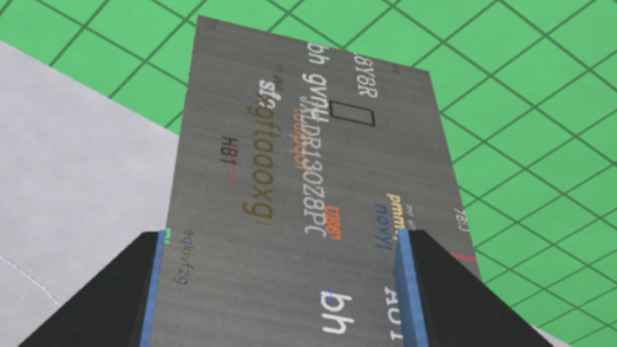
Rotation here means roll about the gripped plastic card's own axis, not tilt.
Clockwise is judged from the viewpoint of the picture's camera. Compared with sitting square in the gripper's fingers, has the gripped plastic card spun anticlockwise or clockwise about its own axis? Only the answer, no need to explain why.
clockwise

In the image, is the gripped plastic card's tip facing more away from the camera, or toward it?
away

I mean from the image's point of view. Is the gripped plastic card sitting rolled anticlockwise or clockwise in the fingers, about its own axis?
clockwise

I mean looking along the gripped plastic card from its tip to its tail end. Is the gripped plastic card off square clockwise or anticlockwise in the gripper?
anticlockwise
